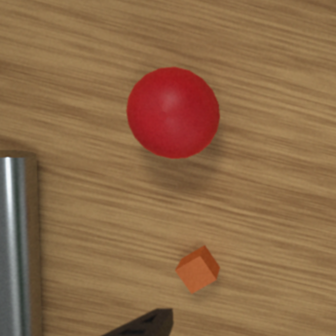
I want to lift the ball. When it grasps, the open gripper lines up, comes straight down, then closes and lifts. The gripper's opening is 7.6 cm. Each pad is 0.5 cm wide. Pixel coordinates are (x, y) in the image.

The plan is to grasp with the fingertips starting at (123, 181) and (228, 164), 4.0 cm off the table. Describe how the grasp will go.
The fingers miss it, and close on air.
